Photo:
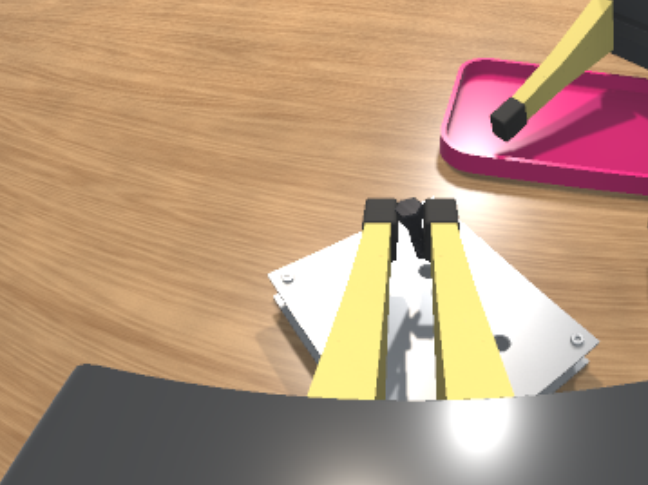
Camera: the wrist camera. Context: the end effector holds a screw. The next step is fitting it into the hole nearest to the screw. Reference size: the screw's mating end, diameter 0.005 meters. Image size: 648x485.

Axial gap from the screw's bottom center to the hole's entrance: 12.5 mm
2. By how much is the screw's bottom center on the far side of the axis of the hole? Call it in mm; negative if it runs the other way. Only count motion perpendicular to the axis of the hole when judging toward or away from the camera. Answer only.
-2.8
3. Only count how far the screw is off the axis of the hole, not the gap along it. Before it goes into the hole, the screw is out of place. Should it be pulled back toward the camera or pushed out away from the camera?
Pushed out
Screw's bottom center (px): (423, 254)
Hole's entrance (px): (427, 271)
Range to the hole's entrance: 19.1 cm
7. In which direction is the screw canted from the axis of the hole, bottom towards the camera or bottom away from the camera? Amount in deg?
Away, 3°
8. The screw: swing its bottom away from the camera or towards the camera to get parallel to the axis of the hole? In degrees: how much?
Towards, 3°
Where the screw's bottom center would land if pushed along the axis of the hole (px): (422, 277)
